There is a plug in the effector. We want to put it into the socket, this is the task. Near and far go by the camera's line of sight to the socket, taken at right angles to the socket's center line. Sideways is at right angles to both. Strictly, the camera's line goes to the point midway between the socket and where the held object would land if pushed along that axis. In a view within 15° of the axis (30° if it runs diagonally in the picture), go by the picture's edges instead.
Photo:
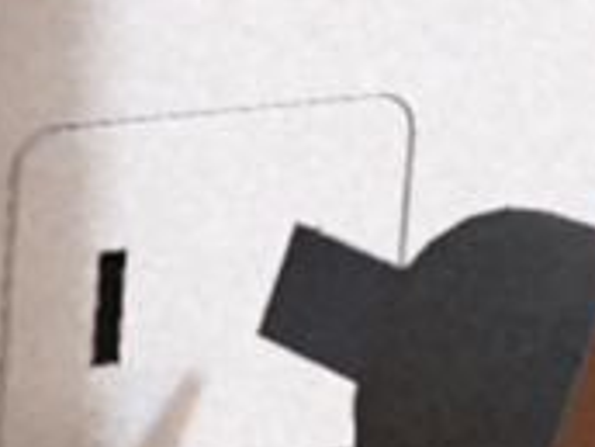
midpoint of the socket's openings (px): [206, 296]
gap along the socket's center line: 16.6 mm
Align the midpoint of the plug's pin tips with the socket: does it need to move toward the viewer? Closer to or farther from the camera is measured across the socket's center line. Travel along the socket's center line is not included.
no
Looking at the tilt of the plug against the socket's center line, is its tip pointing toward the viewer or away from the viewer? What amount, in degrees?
away, 2°
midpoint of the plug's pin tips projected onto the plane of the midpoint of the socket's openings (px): [202, 216]
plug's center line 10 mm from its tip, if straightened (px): [491, 366]
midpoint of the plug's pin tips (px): [376, 307]
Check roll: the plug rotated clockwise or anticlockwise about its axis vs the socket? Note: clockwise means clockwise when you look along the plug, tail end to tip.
clockwise
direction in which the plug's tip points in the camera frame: [-0.43, -0.19, 0.88]
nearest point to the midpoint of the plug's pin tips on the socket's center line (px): [380, 390]
